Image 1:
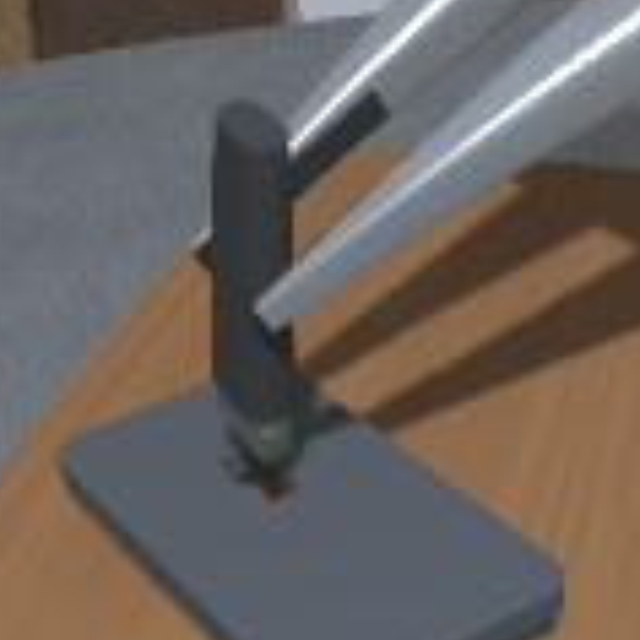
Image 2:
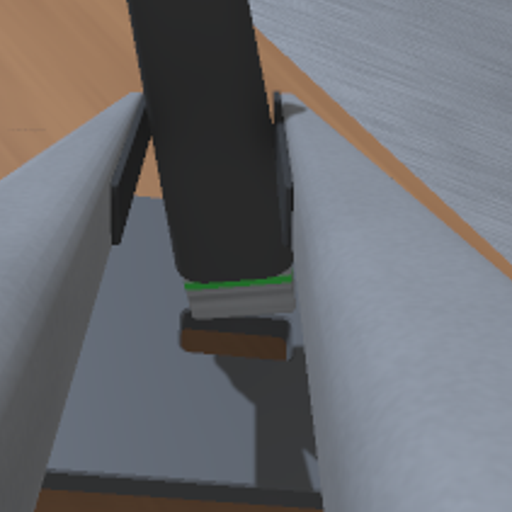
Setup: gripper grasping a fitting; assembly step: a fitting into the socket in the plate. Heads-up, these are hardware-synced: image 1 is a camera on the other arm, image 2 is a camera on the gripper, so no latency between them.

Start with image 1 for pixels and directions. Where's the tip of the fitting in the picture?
(253, 430)
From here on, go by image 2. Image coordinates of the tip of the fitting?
(244, 302)
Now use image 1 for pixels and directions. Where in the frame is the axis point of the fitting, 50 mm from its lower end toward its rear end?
(251, 213)
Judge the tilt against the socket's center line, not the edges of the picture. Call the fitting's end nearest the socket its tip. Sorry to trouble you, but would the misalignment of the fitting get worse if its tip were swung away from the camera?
Yes
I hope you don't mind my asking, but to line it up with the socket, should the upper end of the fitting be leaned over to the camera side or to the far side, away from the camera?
Far side
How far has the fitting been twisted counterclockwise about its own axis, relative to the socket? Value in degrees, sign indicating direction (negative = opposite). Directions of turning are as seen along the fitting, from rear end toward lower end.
0.3
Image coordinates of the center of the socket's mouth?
(257, 472)
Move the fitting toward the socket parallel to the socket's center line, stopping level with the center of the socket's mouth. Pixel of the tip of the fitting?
(258, 473)
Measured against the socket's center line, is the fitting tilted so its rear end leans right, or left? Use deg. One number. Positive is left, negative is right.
-3.5
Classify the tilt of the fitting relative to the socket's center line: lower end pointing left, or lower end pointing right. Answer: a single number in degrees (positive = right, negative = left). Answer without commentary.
-3.5
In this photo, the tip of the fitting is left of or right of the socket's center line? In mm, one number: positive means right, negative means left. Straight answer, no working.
0.1
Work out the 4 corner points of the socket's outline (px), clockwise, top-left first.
(214, 458), (249, 443), (302, 486), (265, 502)
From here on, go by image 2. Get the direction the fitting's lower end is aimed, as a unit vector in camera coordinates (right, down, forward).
[0.11, 0.76, 0.64]
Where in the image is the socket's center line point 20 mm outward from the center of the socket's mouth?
(257, 261)
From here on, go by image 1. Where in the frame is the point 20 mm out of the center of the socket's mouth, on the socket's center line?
(247, 378)
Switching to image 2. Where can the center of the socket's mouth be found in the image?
(237, 334)
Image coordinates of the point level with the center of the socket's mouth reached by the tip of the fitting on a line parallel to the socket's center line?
(235, 333)
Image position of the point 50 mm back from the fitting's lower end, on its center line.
(197, 55)
